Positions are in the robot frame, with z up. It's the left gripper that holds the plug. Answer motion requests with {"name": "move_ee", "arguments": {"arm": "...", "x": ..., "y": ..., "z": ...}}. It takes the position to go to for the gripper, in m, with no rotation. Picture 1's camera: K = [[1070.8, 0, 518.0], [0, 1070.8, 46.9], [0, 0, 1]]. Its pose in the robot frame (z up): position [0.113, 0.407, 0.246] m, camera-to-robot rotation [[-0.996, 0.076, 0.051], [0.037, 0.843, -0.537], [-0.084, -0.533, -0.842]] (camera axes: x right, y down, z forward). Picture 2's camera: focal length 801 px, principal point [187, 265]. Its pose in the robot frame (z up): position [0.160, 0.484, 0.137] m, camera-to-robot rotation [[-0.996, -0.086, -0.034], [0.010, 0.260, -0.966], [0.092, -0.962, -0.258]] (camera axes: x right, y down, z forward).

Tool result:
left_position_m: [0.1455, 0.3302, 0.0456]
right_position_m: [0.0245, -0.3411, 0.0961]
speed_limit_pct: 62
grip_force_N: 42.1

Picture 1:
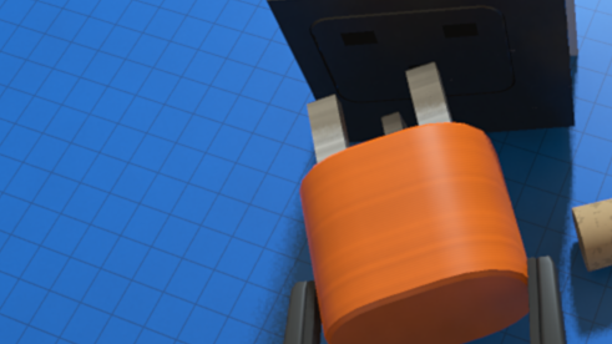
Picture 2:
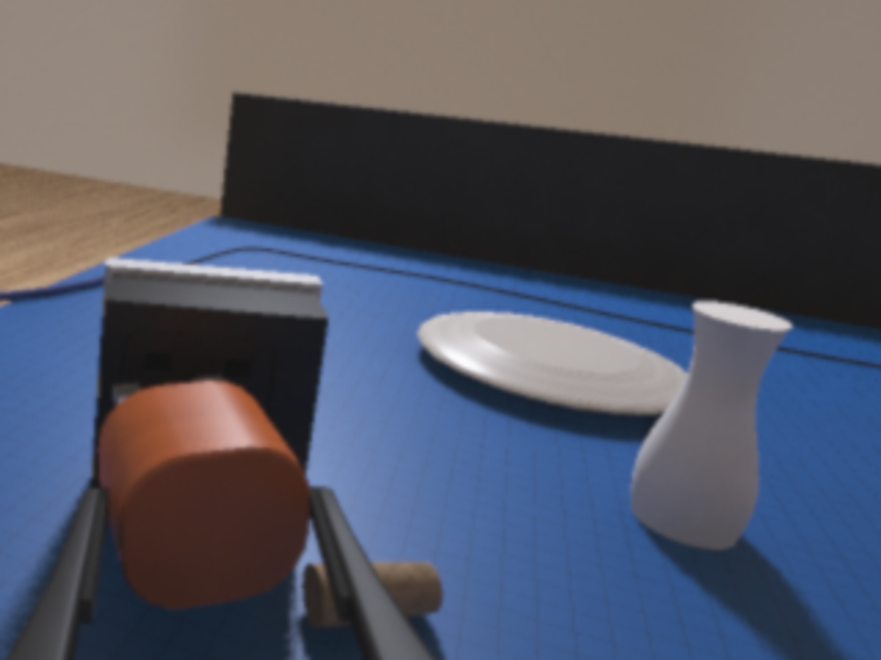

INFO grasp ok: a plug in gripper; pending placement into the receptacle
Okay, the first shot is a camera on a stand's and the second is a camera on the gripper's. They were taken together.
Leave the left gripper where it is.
{"name": "move_ee", "arguments": {"arm": "left", "x": 0.1455, "y": 0.3302, "z": 0.0456}}
